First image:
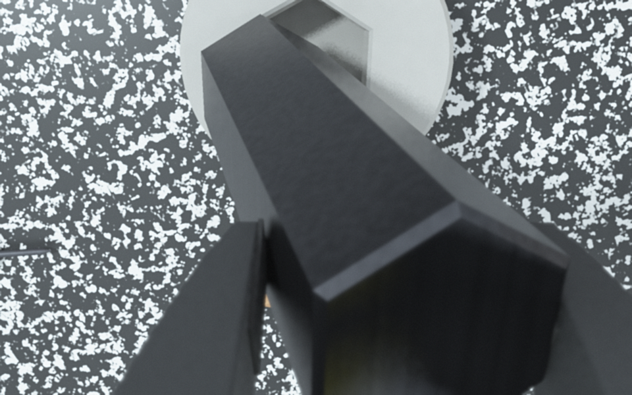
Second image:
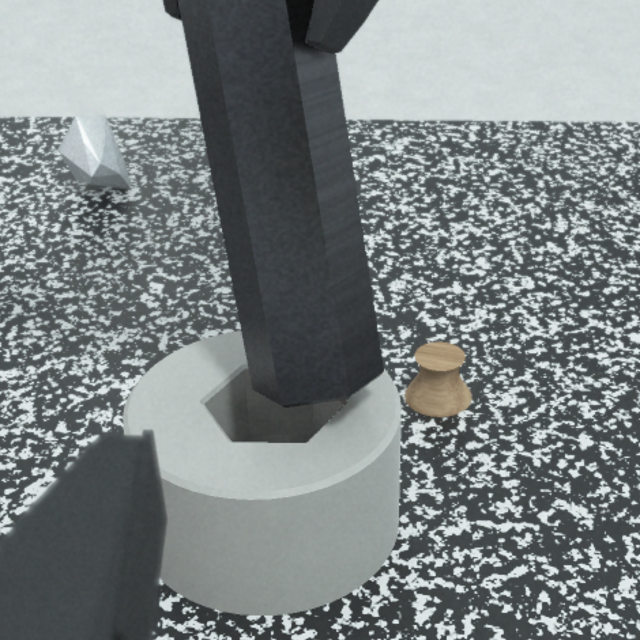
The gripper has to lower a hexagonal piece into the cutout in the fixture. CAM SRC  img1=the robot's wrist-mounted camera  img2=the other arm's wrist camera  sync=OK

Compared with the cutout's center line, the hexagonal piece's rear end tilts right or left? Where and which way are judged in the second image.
left
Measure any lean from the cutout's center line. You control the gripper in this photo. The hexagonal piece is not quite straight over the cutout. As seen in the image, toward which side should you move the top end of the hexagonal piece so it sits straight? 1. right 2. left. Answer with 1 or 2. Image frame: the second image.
1
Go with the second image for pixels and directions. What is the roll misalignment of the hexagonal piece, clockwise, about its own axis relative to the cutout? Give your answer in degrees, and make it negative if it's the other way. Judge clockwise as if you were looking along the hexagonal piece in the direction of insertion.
-2
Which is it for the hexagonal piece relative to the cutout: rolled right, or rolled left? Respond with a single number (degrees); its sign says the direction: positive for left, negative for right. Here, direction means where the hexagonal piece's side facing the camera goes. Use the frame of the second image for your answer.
-2
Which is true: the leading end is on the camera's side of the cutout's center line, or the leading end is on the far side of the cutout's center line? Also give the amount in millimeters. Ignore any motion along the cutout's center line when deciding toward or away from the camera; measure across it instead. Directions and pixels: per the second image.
camera's side, 3.5 mm
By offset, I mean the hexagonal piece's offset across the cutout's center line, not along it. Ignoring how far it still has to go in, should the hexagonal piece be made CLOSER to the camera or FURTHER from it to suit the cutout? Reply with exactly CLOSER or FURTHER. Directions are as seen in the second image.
FURTHER
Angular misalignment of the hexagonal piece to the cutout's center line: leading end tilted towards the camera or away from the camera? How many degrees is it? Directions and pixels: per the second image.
towards, 17°
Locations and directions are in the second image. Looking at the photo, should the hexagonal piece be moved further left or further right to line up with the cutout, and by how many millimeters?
Further left, 12.1 mm
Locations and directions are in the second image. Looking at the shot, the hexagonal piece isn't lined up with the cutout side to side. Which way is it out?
Right
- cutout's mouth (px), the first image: (307, 65)
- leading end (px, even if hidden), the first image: (260, 81)
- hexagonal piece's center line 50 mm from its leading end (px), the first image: (307, 149)
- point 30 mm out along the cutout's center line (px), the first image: (304, 73)
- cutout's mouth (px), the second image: (273, 401)
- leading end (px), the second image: (318, 384)
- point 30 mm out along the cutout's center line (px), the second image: (268, 307)
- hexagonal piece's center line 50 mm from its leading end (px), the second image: (286, 196)
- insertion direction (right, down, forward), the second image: [0.02, 0.80, 0.60]
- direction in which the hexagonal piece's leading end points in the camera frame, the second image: [0.16, 0.93, 0.34]
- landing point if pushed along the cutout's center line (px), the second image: (319, 407)
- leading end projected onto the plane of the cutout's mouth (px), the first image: (262, 78)
